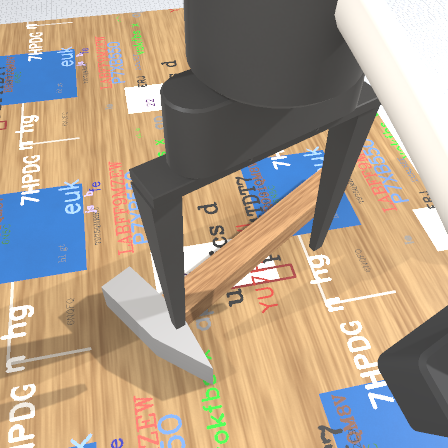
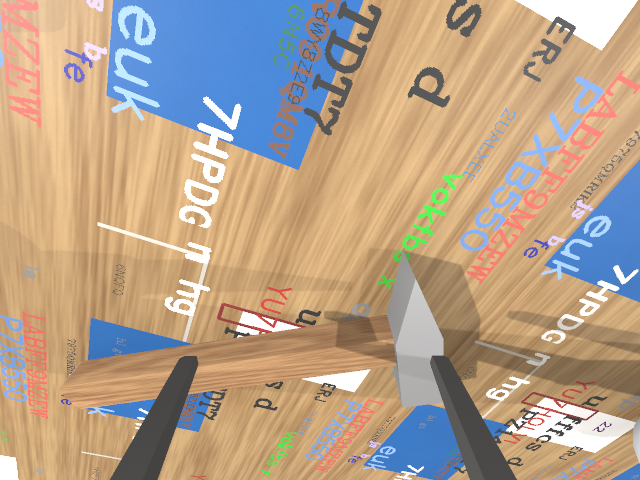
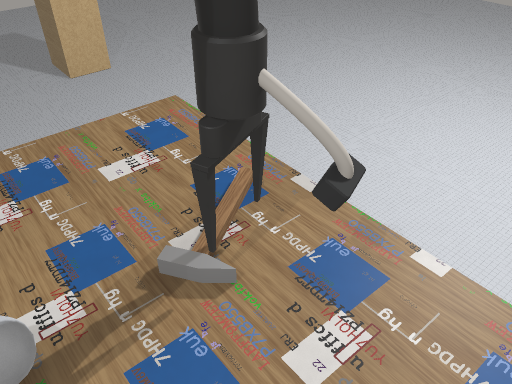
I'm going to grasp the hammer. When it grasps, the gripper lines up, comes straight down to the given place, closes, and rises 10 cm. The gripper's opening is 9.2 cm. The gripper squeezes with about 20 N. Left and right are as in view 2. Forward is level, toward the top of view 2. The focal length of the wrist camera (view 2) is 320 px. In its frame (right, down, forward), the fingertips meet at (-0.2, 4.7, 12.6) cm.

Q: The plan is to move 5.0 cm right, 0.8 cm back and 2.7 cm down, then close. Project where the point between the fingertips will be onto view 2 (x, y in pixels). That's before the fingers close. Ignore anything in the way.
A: (418, 322)

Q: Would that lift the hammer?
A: Yes.

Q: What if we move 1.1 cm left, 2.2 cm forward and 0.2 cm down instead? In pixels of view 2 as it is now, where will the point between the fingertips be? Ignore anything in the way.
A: (285, 314)
